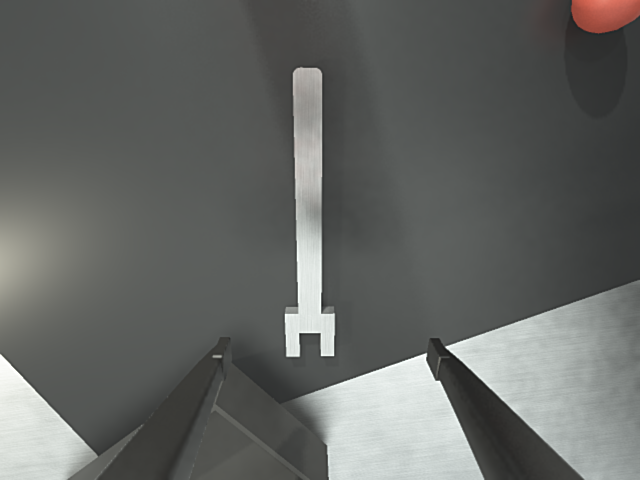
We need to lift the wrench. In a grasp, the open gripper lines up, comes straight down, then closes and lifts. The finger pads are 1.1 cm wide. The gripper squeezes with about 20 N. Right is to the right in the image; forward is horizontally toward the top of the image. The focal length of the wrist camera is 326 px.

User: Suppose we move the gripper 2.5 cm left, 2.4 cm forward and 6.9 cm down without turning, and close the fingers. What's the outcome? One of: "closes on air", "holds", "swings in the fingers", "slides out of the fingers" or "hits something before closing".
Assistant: holds

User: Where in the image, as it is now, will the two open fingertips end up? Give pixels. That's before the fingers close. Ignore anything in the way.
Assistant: [214, 250] and [361, 252]

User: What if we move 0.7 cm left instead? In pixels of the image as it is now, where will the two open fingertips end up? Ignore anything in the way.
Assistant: [217, 348] and [413, 349]

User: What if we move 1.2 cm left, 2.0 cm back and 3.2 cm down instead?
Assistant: [227, 340] and [387, 341]

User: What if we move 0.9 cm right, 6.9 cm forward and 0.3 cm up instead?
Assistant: [234, 214] and [469, 217]
